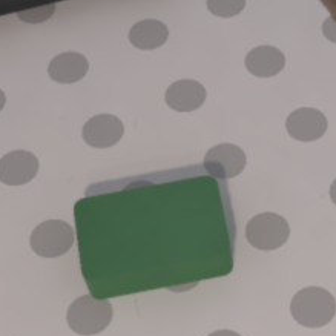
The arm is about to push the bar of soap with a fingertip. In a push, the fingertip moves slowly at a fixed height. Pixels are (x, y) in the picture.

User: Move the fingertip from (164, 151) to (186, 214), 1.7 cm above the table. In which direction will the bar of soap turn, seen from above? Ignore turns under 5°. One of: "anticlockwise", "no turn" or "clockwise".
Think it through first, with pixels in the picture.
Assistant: In the picture, it goes mostly down.
The center of mass is at (153, 237). Projected to the push's height, it's at (152, 231).
The push's line passes right of the center of mass.
Pushing down, right of the center of mass, turns it clockwise.
Answer: clockwise
